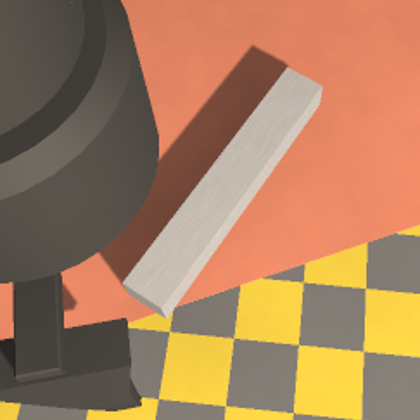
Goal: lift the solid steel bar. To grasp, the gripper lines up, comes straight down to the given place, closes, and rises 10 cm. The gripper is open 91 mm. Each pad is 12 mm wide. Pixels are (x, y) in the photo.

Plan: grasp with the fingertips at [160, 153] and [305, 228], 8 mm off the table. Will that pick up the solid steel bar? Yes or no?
Yes
